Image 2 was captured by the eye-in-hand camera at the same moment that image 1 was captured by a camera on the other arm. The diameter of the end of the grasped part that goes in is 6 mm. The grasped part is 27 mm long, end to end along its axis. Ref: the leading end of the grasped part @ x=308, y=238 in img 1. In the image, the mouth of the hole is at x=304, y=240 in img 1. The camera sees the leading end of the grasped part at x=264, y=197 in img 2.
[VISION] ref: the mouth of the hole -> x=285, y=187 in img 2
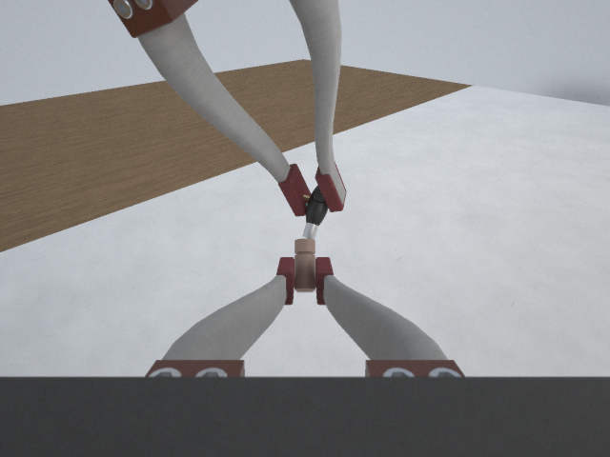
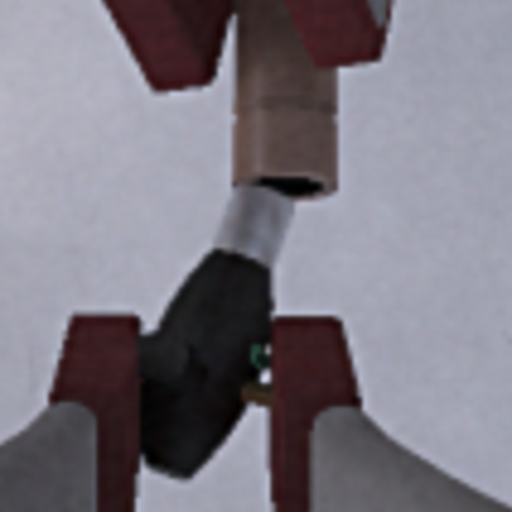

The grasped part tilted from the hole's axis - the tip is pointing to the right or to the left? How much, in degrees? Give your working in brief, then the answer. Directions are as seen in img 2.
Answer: Tip at x=264, y=197
20 mm back along its center line: x=191, y=400
If it were straight, that would be at x=263, y=414
The difference has a component of 72.5 px to the left
At about 11.46 px/mm, that's 72.5 / 11.46 = 6.3 mm
Its back end leans asin(6.3 / 20) = 18° that way, so its tip points to the right
Final answer: 18 degrees right
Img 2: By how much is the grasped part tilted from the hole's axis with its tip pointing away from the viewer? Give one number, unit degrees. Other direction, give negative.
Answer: 2
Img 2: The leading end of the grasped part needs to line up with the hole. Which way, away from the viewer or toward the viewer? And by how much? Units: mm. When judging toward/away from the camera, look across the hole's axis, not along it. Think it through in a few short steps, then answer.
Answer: Img 2: tip at x=264, y=197, hole at x=285, y=187
Img 1: tip at x=308, y=238, hole at x=304, y=240
Let g be the gap along the axis, d the offset away from img 2's camera, and s the offset to the right in img 2
s ≈ -1.9 mm
In img 2 it looks 0.9 mm out along the axis: 0.96 g + 0.29 d = 0.9
In img 1 it looks 1.3 mm out along the axis: 0.98 g - 0.2 d - 0.08 s = 1.3
Solving: g = 1.1 mm, d = -0.5 mm
Final answer: 0.5 mm away
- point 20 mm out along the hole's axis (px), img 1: x=304, y=200
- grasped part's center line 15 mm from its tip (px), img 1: x=317, y=207
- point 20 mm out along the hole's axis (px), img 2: x=285, y=403
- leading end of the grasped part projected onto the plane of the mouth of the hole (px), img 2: x=264, y=186
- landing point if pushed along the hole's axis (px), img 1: x=308, y=240
